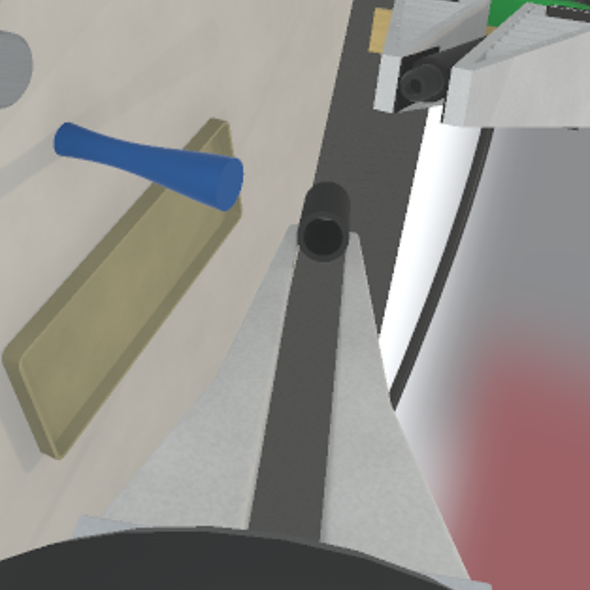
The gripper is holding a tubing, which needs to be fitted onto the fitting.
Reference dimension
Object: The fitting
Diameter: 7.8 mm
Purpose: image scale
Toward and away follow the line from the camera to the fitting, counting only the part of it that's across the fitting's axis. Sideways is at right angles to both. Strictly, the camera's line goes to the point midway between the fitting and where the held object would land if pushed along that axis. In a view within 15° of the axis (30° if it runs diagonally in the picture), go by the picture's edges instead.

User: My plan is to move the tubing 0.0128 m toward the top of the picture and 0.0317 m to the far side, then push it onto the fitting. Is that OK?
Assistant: Not yet. That move goes the wrong way. Tilt the tubing's tail end 11° toward the top of the picture and 15° to the far side, pivoting on its leading end. Move the tubing 0.0128 m toward the top of the picture and 0.0317 m to the near side. Then guide it straight on.
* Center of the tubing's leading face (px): [327, 203]
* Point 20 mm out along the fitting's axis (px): [388, 98]
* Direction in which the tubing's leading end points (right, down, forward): [0.09, -0.14, 0.99]
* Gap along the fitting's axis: 0.0033 m
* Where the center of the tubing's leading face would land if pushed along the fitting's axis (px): [332, 200]
